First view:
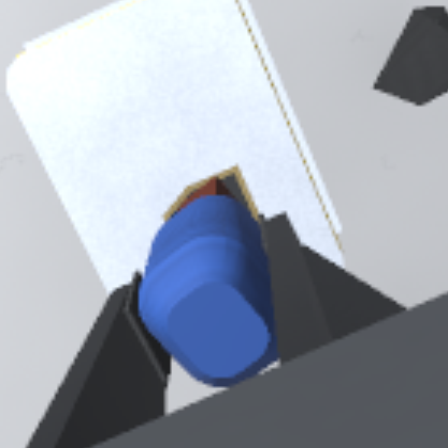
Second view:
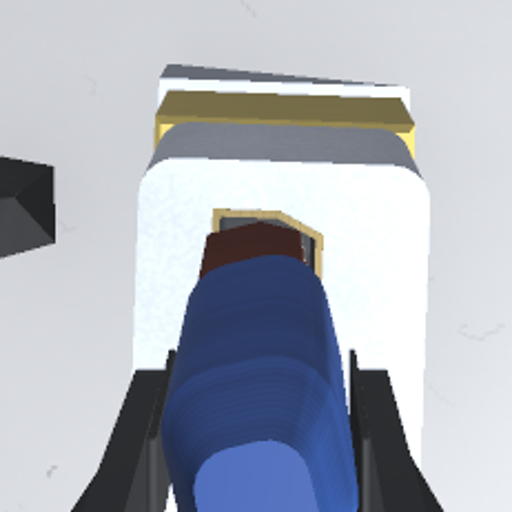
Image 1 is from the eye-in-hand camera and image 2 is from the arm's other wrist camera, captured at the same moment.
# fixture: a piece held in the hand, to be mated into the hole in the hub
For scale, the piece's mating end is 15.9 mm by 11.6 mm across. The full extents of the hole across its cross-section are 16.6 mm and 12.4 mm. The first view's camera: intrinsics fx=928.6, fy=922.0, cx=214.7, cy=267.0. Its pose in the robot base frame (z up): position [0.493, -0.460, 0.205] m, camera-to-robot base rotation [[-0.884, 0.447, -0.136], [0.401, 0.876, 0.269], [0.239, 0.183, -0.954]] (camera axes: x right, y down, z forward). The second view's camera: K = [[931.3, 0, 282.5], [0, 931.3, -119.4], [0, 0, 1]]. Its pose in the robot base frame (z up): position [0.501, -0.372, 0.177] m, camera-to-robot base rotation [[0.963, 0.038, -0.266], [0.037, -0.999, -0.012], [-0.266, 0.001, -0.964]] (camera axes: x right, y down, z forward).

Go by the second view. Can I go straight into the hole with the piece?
Not yet. Twist the piece 15.5 deg clockwise, as seen from its back end. Then slide it straight in.
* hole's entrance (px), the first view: [219, 234]
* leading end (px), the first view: [219, 234]
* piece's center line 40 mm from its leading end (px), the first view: [218, 323]
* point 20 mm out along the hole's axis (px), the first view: [218, 272]
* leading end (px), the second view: [265, 282]
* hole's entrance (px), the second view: [265, 282]
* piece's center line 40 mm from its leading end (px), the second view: [258, 490]
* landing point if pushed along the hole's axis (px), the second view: [265, 282]
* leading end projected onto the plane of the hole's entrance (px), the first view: [219, 234]
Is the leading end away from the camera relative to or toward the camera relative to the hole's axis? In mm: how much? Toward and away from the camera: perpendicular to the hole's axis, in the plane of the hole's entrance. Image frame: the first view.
0.0 mm
